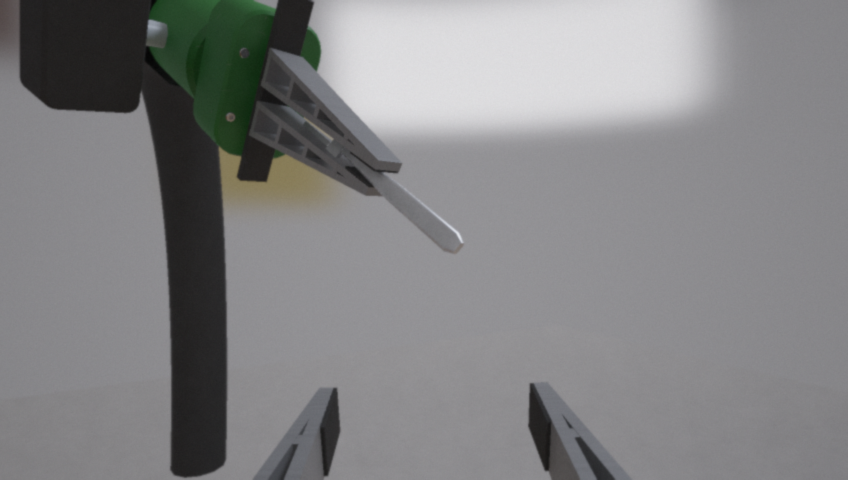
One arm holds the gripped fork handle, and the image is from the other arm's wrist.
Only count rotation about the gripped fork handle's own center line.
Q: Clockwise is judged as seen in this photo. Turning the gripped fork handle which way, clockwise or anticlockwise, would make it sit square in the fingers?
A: anticlockwise
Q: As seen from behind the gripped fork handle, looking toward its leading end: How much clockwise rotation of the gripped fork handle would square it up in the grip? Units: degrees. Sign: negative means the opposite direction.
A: 27
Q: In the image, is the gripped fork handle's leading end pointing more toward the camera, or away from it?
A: toward
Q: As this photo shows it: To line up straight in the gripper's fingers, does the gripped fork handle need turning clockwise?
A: no
